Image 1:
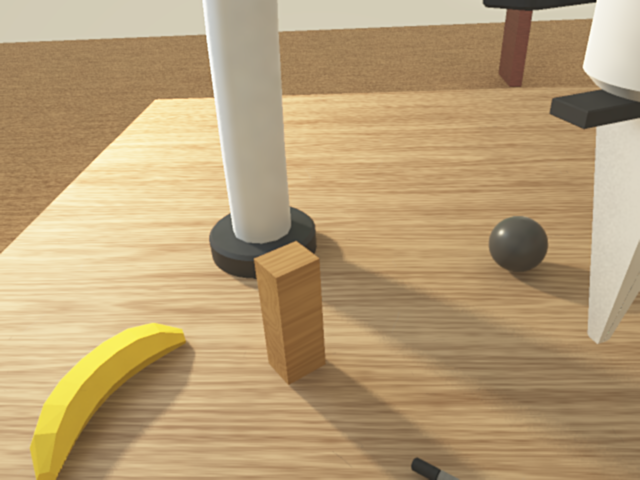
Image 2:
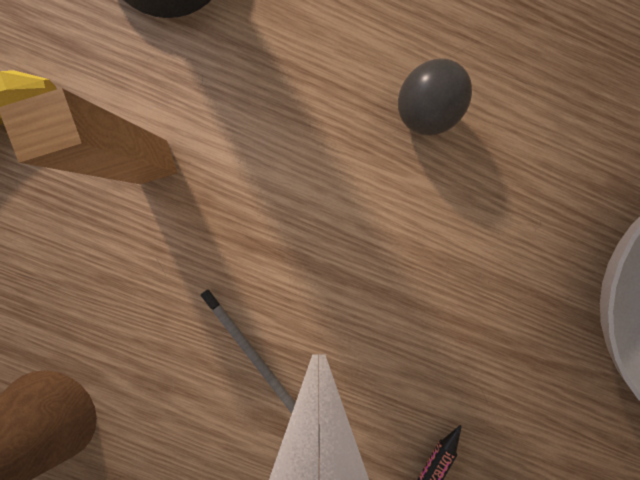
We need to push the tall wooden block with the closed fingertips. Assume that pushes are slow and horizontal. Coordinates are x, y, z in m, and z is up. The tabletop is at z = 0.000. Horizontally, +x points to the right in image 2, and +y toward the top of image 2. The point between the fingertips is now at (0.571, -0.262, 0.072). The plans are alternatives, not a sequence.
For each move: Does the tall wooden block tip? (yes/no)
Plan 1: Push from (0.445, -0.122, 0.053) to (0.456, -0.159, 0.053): yes
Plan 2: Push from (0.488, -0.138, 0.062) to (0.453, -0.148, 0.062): yes
